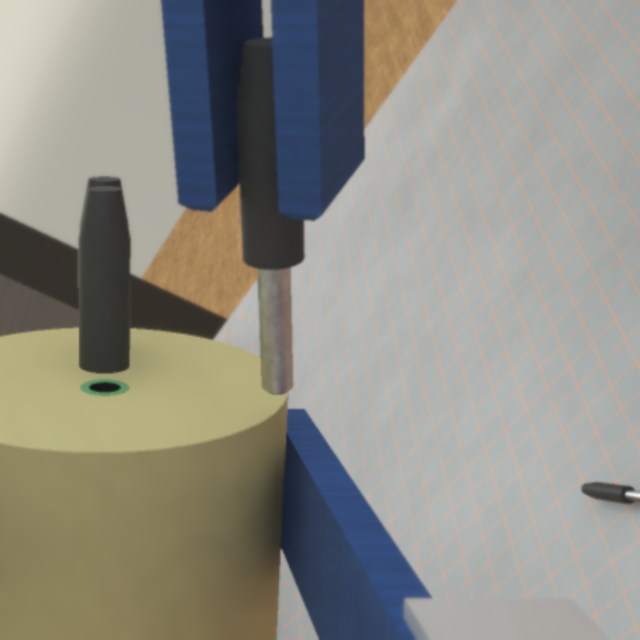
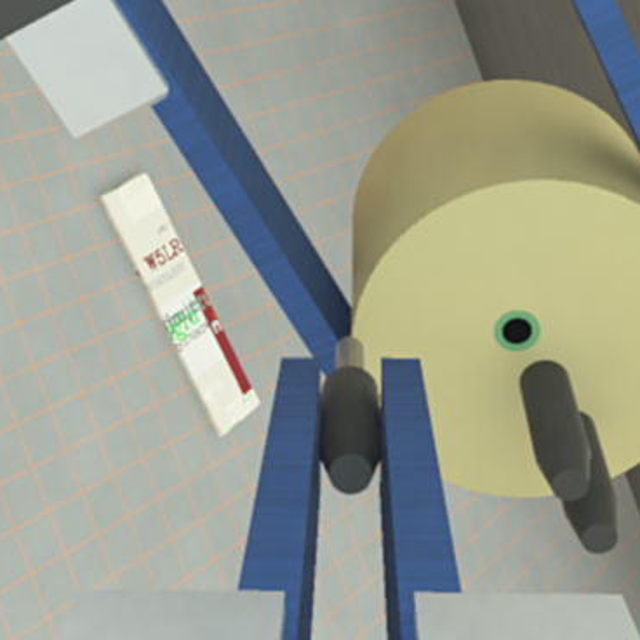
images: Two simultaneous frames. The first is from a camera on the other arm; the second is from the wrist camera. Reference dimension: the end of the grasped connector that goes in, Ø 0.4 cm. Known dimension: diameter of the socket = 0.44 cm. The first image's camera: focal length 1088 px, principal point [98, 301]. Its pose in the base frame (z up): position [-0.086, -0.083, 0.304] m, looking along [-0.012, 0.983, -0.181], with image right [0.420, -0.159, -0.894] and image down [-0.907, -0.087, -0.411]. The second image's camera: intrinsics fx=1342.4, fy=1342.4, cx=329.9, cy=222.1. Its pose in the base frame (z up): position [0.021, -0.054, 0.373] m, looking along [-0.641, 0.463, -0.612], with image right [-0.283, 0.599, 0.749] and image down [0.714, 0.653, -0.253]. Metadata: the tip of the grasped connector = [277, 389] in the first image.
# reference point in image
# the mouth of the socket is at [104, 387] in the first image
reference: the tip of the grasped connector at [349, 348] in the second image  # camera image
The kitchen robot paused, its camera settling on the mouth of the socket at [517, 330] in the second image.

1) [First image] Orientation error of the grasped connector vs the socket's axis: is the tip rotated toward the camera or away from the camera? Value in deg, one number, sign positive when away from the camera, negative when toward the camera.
10

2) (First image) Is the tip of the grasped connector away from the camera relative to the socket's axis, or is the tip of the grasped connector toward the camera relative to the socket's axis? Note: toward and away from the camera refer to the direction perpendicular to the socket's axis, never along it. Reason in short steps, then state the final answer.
The first image: tip at [277, 389], socket at [104, 387]
The second image: tip at [349, 348], socket at [517, 330]
Let g be the gap along the axis, d the offset away from the first image's camera, and s the offset to the right in the first image
s ≈ 22.5 mm
In the first image it looks -0.2 mm out along the axis: 0.94 g + 0.33 d - 0.03 s = -0.2
In the second image it looks -2.5 mm out along the axis: 0.49 g + 0.86 d + 0.13 s = -2.5
Solving: g = 3.4 mm, d = -8.2 mm
So: toward
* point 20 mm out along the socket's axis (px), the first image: [105, 243]
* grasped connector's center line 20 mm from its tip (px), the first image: [273, 242]
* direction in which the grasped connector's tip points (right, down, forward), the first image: [0.09, 0.91, 0.41]
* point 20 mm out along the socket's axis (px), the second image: [534, 405]
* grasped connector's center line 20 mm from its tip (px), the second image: [349, 398]
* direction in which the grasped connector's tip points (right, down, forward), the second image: [0.01, -0.22, 0.97]
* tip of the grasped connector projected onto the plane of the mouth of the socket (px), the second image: [349, 337]
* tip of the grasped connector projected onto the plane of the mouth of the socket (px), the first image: [276, 413]

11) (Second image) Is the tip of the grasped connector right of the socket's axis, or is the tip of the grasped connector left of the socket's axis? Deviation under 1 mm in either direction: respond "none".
left

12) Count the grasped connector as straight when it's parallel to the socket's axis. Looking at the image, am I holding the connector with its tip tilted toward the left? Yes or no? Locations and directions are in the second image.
Yes

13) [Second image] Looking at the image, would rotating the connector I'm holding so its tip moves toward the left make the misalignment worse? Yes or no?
Yes
